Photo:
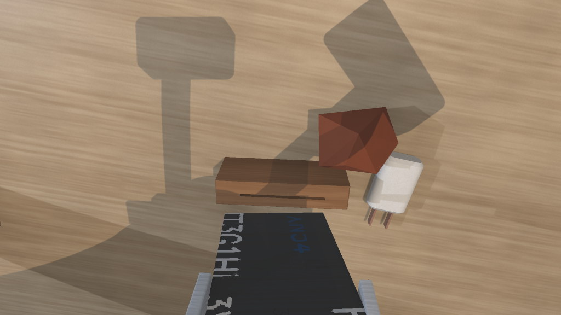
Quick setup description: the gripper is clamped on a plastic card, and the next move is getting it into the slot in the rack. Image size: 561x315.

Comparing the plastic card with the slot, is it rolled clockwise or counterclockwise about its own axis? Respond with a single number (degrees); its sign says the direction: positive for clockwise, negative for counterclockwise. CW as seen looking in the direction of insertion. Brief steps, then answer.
Across its leading end, its midline runs from (227, 213) to (320, 213)
Matched to the slot, that would run from (227, 213) to (320, 213)
So it's rolled about 0°
=> 0
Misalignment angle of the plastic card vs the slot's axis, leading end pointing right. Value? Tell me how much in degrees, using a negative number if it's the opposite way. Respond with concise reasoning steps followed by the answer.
Leading end at (274, 213)
50 mm back along its center line: (280, 261)
If it were straight, that would be at (268, 278)
The difference has a component of 10.7 px right
At about 2.35 px/mm, that's 10.7 / 2.35 = 4.6 mm
Its tail end leans asin(4.6 / 50) = 5° that way, so its leading end points left
=> -5
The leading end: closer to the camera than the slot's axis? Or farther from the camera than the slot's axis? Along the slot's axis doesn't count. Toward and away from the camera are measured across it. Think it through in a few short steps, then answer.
Leading end at (274, 213), slot at (282, 196)
Gap along the axis ≈ 34.7 mm
Pushed straight in, it lands at (277, 182)
Its miss has a component of 13.6 px closer to the camera
Scale that way ≈ 1.36 px/mm
Offset = 13.6 / 1.36 = 10.0 mm
=> closer
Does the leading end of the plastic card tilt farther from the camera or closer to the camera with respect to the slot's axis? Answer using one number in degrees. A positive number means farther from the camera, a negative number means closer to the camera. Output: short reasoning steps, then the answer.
If it were straight, the plastic card would be seen about 34° from end-on
It's seen about 24° from end-on
Its tail end leans 34 - 24 = 10° closer to the camera, so its leading end points farther from the camera
=> 10
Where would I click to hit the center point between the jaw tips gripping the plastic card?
(284, 284)
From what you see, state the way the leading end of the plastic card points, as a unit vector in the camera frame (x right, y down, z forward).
[-0.07, -0.26, 0.96]
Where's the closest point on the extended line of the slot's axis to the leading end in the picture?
(280, 228)
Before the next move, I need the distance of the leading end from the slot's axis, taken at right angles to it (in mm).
10.8 mm
